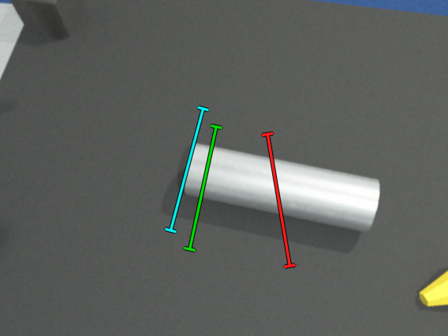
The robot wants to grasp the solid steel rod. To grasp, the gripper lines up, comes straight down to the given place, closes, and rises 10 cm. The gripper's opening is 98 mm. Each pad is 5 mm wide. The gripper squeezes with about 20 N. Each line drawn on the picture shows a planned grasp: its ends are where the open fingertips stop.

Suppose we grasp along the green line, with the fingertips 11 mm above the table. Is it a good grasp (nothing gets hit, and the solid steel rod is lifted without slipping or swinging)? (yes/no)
no
